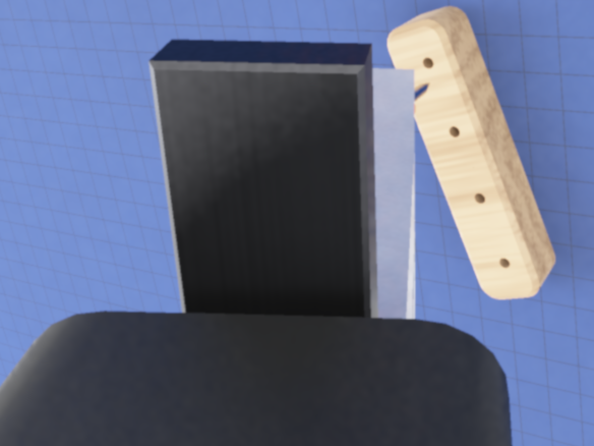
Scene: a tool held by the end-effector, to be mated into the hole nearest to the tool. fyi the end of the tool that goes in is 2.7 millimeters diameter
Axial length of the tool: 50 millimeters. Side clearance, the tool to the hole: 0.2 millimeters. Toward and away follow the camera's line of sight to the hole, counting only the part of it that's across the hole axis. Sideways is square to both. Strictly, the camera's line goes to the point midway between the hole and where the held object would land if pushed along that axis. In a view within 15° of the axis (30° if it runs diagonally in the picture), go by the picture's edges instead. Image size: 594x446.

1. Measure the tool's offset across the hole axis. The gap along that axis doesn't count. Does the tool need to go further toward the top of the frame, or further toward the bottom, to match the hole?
Further toward the top
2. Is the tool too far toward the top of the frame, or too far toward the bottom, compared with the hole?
Too far toward the bottom
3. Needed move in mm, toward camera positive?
-3.4 mm
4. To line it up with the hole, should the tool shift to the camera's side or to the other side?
the other side
